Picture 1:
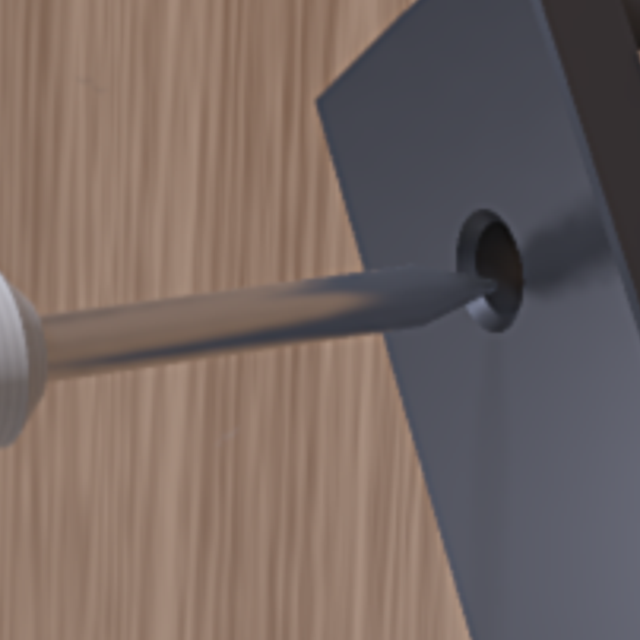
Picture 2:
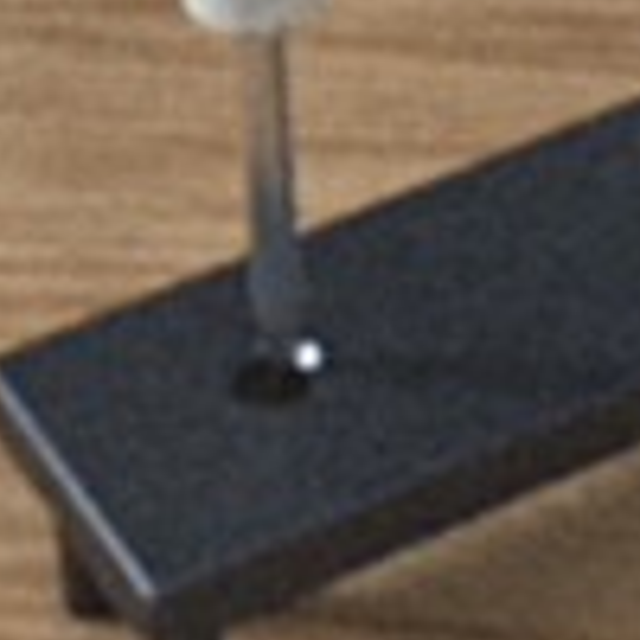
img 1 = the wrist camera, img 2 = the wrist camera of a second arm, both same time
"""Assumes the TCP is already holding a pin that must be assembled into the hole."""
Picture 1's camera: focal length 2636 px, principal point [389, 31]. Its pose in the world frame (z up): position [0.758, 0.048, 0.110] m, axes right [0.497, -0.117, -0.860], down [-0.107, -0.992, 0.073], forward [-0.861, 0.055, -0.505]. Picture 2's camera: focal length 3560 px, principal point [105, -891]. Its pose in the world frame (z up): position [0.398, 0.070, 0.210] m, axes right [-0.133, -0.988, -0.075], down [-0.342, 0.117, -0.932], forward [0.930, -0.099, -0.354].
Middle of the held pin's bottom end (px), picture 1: [495, 285]
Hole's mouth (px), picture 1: [489, 271]
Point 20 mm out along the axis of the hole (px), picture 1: [204, 311]
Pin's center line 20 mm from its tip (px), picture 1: [210, 325]
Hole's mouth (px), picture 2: [272, 372]
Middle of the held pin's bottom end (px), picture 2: [282, 362]
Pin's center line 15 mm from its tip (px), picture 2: [270, 201]
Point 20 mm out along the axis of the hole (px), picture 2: [257, 156]
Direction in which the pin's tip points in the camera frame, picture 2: [0.08, 0.93, 0.35]
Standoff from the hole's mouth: 0.2 mm
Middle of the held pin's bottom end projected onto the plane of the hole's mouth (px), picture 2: [282, 363]
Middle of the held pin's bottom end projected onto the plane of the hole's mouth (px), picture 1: [497, 284]
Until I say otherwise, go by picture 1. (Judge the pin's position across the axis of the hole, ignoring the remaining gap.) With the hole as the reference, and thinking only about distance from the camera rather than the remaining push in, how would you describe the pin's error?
Closer to the camera than the target
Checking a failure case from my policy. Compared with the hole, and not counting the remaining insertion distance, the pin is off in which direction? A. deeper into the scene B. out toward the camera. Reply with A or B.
B
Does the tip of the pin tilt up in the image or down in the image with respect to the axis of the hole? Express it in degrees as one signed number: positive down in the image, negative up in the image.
0
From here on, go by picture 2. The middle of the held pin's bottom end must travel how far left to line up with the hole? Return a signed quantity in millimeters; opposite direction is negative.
0.8
